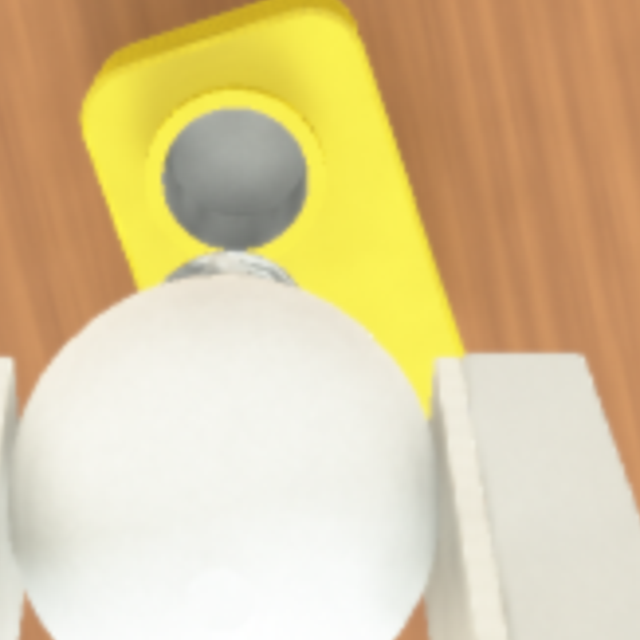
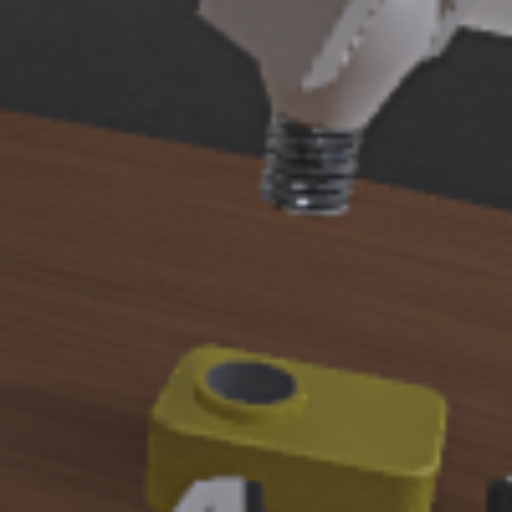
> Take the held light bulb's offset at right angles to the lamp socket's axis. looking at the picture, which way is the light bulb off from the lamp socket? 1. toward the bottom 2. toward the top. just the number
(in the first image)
1

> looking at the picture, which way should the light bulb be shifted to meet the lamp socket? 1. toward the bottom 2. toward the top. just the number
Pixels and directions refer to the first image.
2

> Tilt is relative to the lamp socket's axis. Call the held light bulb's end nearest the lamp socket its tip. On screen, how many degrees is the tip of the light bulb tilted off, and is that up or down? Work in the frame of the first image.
2.2°, up
